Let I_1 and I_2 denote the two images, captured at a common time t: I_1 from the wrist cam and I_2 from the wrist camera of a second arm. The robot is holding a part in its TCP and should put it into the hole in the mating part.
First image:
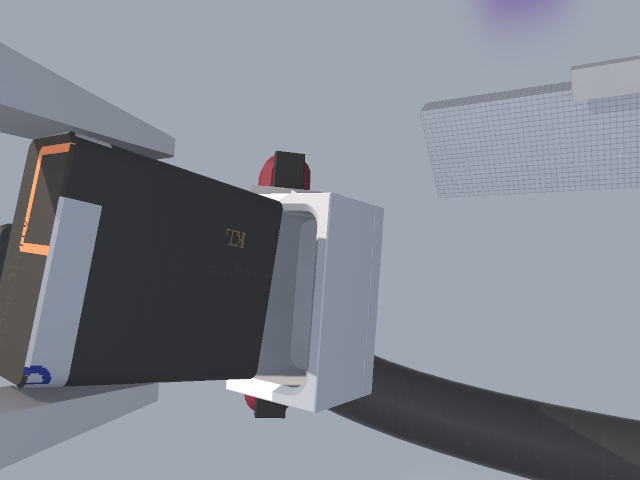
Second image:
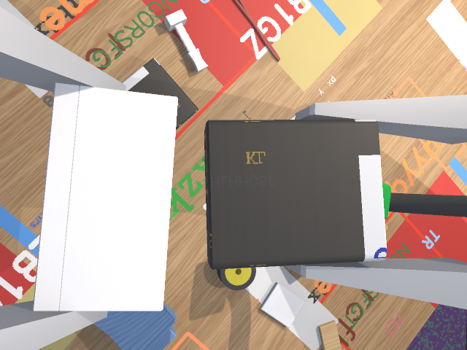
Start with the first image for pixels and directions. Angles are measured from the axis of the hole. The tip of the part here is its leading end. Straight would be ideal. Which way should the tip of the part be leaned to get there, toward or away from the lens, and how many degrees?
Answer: Away from the lens, 5.2°

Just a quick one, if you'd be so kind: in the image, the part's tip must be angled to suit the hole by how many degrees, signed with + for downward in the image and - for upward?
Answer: -5.6°

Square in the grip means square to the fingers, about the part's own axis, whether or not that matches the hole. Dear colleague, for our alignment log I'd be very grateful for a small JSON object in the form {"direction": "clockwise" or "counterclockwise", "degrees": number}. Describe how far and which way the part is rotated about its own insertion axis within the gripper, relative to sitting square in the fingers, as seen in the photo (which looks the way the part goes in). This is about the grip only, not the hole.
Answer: {"direction": "clockwise", "degrees": 3.1}

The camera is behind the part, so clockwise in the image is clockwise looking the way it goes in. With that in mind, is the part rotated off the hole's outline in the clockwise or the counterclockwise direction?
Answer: It's rotated off in the clockwise direction.

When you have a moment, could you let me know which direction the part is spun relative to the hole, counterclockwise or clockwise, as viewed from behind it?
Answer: Clockwise

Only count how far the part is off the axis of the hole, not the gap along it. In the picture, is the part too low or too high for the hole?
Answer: It's too high in the picture.

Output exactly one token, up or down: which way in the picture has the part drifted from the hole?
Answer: up
